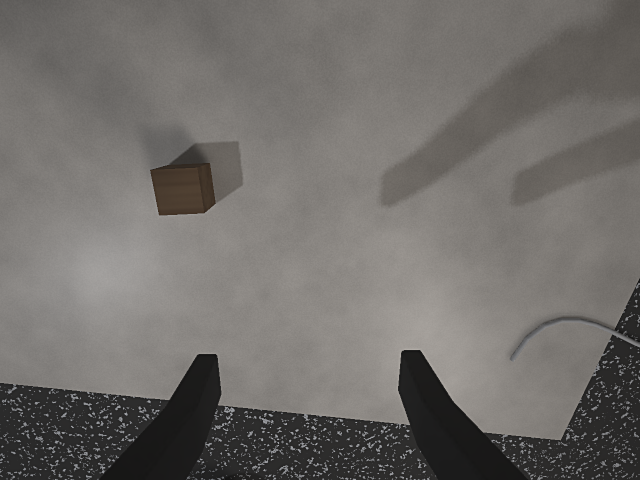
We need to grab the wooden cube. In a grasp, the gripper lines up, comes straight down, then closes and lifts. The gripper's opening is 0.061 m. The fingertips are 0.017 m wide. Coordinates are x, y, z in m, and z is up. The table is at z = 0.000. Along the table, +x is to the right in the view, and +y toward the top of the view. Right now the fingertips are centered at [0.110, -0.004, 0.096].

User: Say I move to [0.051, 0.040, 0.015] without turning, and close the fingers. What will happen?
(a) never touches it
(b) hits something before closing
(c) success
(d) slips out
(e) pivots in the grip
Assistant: c

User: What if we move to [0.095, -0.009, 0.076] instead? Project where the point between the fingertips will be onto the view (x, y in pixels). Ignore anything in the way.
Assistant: [273, 349]

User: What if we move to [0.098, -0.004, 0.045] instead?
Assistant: [284, 301]

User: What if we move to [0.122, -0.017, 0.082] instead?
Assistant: [341, 375]

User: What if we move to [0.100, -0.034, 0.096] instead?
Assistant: [285, 441]

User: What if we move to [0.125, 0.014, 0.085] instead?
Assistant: [352, 309]

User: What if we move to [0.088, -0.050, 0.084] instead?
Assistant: [258, 447]

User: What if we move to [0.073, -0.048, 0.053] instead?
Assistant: [235, 390]

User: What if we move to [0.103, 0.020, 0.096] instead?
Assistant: [288, 309]
